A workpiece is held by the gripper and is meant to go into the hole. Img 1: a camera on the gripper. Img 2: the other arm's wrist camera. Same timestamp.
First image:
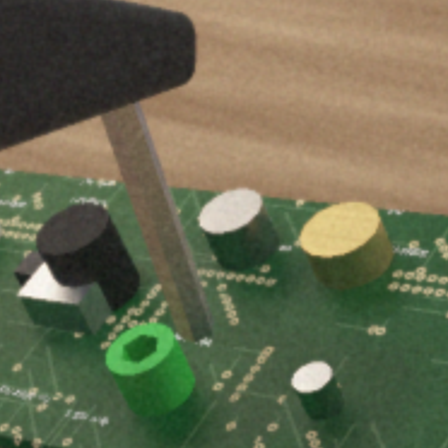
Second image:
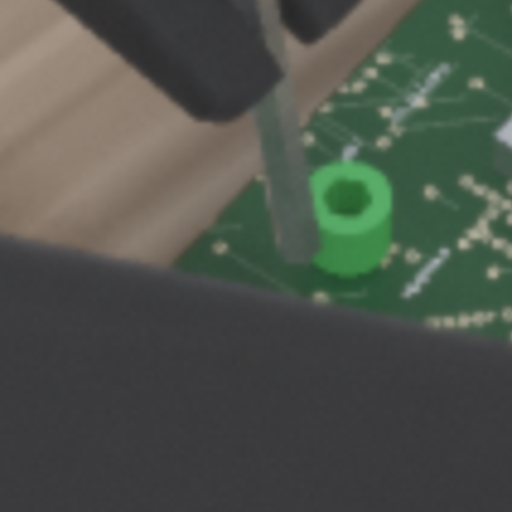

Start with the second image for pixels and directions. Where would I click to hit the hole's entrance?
[347, 197]

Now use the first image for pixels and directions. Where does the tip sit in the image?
[197, 330]

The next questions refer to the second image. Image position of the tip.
[299, 247]

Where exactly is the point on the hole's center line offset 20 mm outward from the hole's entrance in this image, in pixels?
[348, 27]

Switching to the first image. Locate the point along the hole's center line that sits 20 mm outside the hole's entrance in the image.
[53, 177]

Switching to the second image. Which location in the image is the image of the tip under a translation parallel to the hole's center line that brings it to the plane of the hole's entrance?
[299, 267]

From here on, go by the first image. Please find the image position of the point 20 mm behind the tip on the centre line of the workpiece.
[136, 157]

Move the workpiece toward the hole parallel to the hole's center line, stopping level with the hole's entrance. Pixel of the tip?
[207, 352]

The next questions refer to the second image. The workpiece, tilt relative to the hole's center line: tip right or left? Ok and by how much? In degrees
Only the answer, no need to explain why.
Right, 5°

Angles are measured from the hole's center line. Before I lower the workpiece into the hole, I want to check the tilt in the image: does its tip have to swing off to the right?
No

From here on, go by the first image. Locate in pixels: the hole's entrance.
[139, 348]

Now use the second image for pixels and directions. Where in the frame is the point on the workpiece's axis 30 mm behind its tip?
[256, 24]

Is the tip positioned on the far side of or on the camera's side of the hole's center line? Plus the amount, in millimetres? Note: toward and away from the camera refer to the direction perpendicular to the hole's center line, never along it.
Camera's side, 6 mm

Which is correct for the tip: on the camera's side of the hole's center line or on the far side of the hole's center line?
Camera's side

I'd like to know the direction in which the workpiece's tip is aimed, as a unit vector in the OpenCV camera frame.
[0.15, 0.50, 0.85]

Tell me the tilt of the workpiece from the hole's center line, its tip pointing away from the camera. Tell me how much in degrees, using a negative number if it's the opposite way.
+6

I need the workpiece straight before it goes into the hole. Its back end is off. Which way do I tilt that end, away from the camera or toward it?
Away from the camera.
